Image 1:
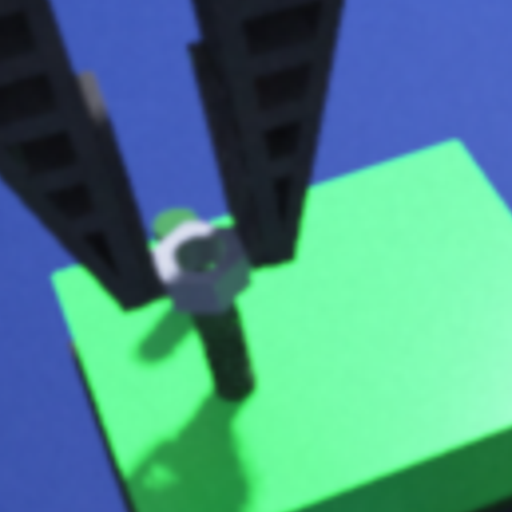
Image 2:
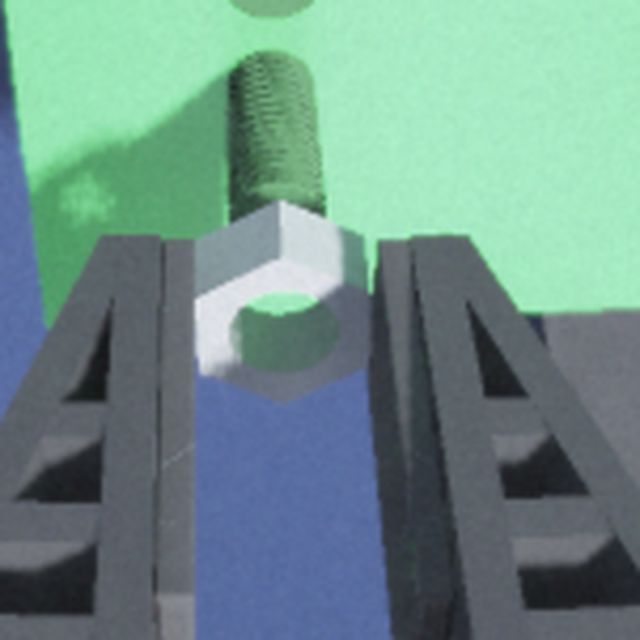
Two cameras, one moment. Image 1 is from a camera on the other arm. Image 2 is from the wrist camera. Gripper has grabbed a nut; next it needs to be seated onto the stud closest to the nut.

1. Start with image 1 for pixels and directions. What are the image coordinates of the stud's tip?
(215, 310)

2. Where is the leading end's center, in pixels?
(207, 283)

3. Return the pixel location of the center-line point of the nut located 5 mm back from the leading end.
(201, 261)

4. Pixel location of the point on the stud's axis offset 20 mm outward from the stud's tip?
(189, 218)

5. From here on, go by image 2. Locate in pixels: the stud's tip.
(277, 222)

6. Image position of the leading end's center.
(280, 272)

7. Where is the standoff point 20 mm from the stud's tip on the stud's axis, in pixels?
(287, 402)

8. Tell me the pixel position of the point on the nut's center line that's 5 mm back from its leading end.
(282, 317)

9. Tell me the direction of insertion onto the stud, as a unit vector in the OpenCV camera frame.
[0.00, -0.55, 0.83]

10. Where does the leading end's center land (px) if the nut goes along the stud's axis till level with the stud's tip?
(277, 221)

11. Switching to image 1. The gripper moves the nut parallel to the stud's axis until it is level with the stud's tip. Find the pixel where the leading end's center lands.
(215, 310)

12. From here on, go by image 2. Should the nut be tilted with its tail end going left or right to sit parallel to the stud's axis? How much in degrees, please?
0 degrees

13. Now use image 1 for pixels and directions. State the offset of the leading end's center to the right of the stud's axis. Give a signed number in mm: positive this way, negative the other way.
0.0
